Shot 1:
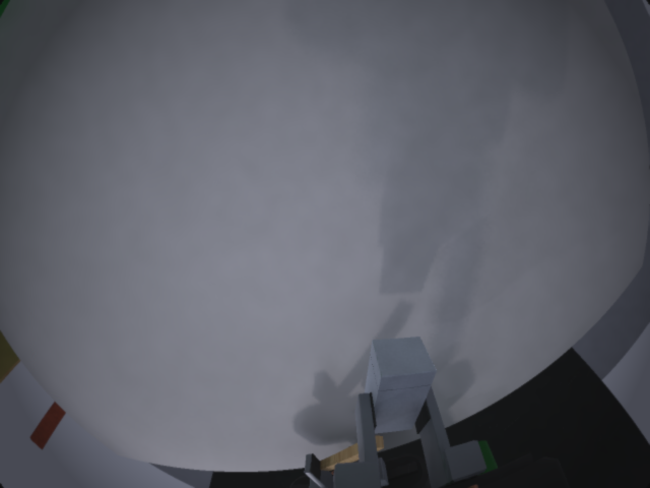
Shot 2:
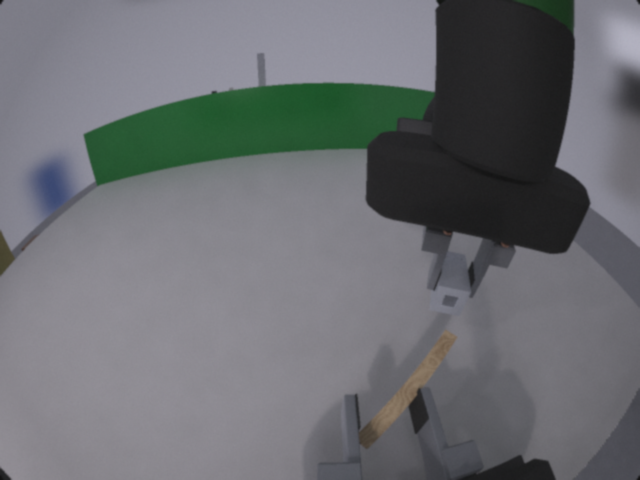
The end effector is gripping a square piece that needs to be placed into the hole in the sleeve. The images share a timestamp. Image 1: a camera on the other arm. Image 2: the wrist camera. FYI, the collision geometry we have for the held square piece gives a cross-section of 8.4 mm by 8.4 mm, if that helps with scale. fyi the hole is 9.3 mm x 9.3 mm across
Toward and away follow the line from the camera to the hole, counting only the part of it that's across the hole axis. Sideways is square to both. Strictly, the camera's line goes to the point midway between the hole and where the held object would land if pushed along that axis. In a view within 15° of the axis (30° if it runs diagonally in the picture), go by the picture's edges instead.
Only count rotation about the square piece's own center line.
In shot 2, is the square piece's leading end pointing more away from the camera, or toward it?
Away

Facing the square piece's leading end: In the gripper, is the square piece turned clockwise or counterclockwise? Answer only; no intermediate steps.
Clockwise

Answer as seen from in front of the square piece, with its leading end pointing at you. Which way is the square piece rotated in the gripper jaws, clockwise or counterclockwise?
Clockwise

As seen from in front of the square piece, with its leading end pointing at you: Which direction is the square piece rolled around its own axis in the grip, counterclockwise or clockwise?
Clockwise
